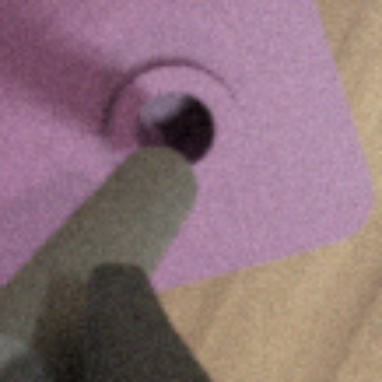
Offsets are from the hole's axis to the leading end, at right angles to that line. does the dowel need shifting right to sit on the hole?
yes
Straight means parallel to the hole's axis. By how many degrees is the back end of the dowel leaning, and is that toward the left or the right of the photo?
7°, toward the left.
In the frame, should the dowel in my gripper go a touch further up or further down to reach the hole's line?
up
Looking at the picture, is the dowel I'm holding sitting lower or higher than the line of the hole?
lower
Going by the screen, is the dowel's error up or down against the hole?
The error is down on the screen.
